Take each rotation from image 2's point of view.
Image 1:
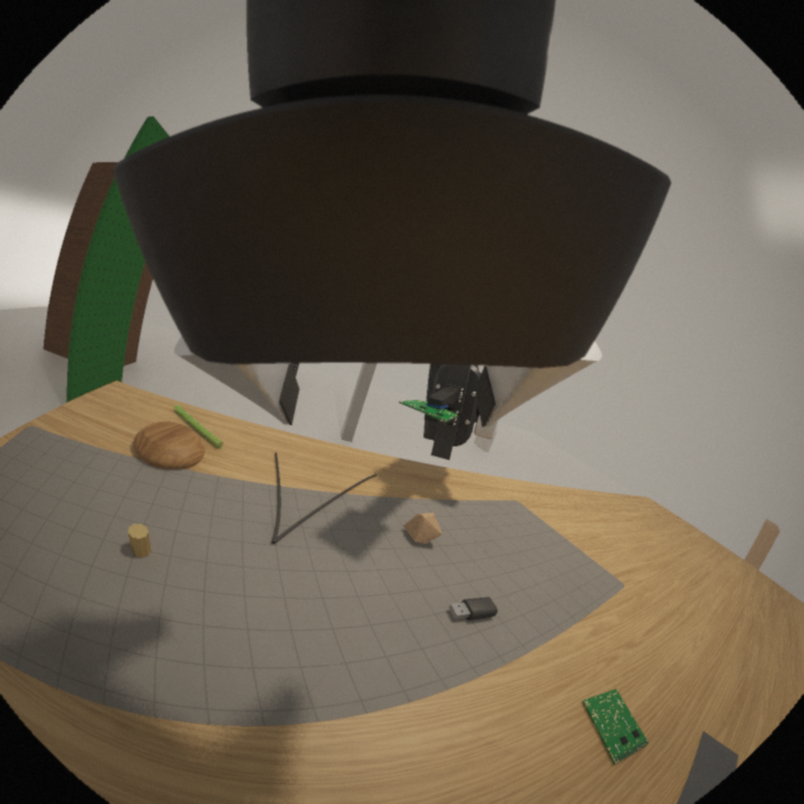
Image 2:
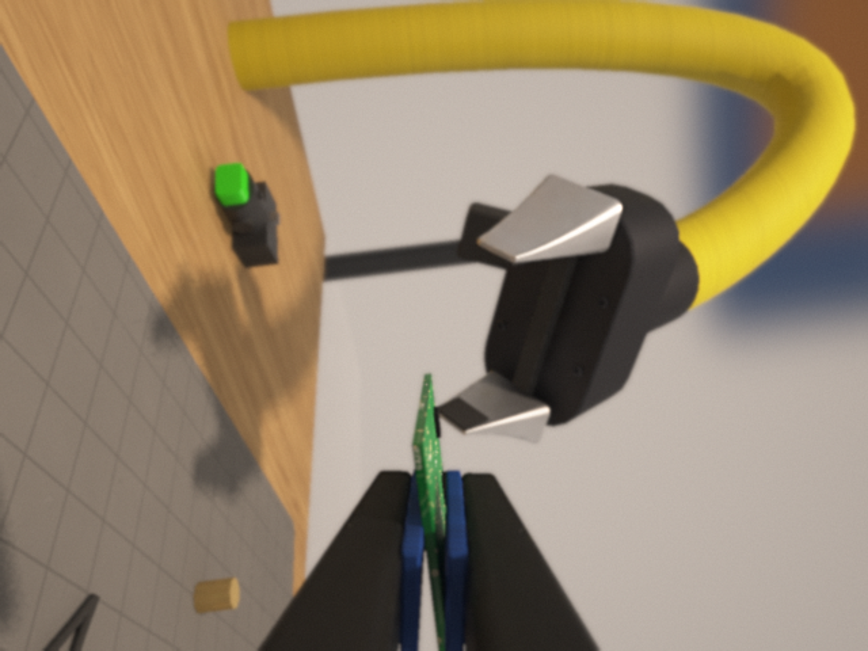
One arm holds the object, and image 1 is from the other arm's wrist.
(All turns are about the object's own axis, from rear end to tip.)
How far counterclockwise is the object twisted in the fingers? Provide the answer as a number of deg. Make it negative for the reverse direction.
8
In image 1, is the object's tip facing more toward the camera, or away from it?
Toward
